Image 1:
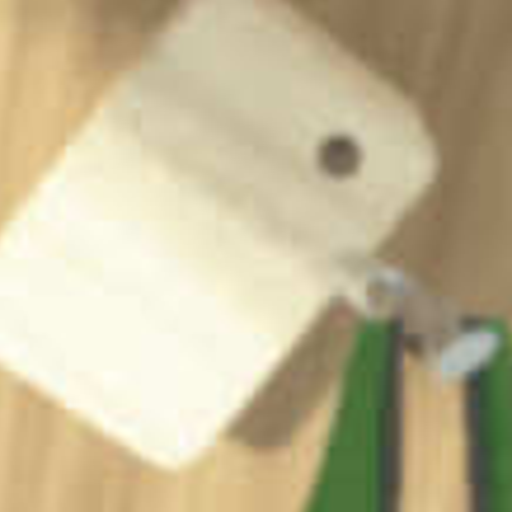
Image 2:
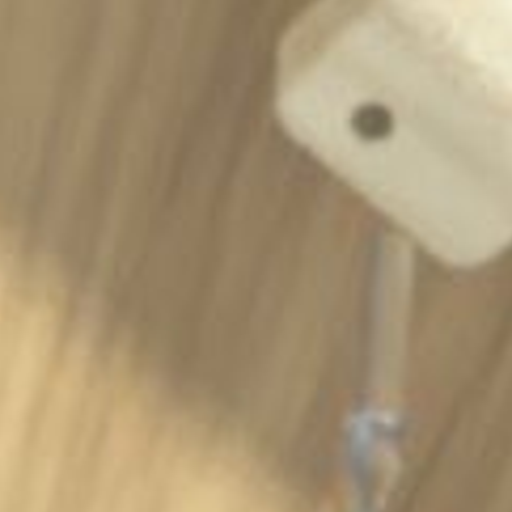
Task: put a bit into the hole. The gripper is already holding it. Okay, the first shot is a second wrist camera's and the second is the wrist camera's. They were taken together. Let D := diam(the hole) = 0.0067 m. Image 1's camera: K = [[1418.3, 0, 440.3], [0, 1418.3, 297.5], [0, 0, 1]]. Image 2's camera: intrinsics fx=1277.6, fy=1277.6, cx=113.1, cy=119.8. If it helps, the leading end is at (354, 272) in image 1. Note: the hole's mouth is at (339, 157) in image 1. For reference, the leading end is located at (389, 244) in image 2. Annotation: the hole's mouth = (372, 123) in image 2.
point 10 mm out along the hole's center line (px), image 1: (341, 175)
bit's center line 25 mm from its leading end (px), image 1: (387, 297)
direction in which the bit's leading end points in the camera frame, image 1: [-0.20, -0.12, 0.97]
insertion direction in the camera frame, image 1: [-0.11, -0.34, 0.93]
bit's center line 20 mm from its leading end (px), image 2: (378, 371)
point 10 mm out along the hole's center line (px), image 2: (375, 153)
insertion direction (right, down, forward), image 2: [0.13, -0.44, 0.89]
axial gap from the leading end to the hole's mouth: 41.1 mm
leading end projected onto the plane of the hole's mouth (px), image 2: (373, 100)
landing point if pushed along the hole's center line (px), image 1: (340, 182)
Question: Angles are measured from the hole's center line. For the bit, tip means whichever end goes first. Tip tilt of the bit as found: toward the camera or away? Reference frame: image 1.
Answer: As found, the tip is tilted 12.3° away from the camera.
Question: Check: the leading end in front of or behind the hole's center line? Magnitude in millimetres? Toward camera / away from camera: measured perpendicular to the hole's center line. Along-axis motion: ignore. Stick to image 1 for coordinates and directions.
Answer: behind, 3.7 mm
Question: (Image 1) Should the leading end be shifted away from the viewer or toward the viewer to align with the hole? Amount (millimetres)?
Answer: toward, 3.7 mm
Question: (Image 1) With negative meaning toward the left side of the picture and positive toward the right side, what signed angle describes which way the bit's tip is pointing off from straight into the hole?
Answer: -6.9°
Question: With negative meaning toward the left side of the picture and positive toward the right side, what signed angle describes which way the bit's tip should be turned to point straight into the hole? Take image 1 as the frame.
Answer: +6.9°
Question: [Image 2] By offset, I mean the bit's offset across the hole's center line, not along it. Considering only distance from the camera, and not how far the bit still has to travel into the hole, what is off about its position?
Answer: It is too close to the camera
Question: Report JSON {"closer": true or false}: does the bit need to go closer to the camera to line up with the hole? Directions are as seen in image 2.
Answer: {"closer": false}
